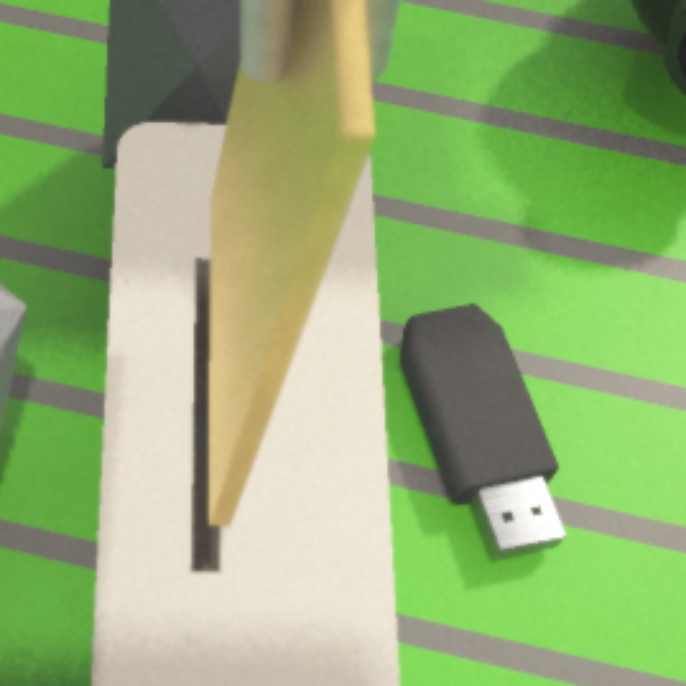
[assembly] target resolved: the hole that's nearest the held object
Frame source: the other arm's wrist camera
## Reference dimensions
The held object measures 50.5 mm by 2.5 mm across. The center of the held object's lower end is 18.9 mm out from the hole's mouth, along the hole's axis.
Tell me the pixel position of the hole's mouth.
(207, 406)
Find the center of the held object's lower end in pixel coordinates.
(219, 352)
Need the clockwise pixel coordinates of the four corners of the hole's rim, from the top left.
(195, 257), (222, 258), (220, 573), (190, 572)
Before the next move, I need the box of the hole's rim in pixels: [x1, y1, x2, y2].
[190, 257, 222, 573]
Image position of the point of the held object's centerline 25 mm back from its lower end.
(257, 213)
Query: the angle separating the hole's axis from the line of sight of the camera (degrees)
31 deg
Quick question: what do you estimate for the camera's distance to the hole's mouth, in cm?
16.7 cm
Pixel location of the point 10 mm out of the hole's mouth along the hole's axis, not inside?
(211, 368)
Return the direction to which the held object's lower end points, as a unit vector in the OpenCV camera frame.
[-0.12, 0.42, 0.90]
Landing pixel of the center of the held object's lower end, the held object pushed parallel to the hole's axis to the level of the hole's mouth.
(209, 426)
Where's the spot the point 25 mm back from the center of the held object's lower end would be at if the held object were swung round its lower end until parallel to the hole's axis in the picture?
(236, 222)
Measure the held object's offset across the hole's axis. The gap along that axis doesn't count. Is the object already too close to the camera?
Yes
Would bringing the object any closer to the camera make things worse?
Yes
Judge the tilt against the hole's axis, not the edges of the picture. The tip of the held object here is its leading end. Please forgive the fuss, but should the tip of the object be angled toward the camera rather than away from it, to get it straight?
No
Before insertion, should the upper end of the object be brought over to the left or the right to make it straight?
left
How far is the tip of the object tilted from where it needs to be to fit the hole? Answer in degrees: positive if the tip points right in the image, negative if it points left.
-5°
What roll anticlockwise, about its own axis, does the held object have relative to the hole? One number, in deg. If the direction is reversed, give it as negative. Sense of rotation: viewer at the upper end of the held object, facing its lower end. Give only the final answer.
0
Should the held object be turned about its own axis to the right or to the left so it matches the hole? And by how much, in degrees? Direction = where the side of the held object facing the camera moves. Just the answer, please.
0 deg
